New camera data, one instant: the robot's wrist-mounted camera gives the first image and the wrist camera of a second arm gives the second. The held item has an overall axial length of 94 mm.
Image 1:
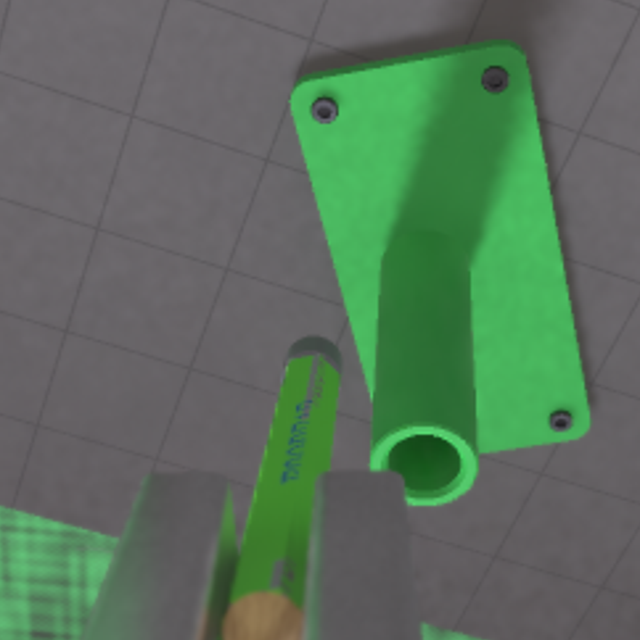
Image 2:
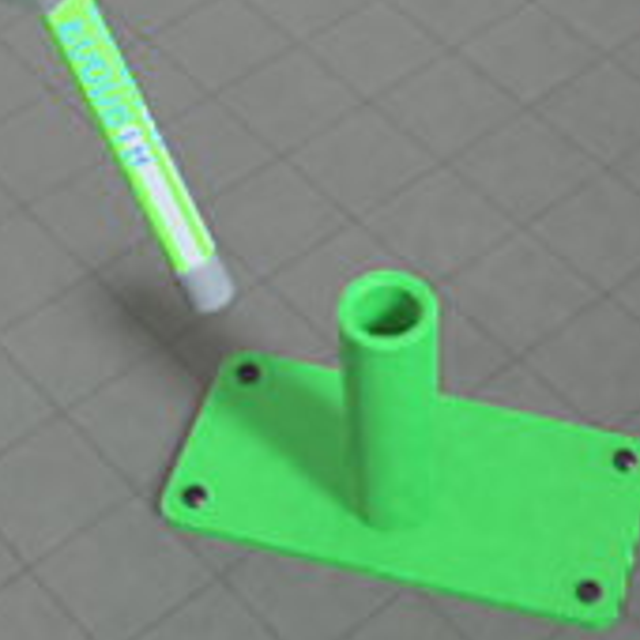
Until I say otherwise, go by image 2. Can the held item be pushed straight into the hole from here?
No. Swing the held item's rear end 16 deg to the right and 13 deg toward the viewer, pivoting on its leading end. Shift the held item 26.9 mm to the right. Then guide it straight in.
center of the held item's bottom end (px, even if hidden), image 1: (314, 361)
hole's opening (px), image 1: (424, 466)
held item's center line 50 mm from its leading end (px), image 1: (289, 497)
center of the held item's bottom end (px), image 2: (213, 300)
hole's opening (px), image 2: (386, 307)
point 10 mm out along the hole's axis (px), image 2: (384, 266)
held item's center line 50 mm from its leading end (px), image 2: (80, 38)
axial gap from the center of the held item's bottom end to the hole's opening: 5.1 mm
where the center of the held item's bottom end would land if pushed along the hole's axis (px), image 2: (215, 321)
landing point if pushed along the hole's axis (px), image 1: (316, 339)

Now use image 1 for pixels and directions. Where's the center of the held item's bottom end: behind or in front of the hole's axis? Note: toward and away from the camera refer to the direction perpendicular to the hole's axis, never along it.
in front
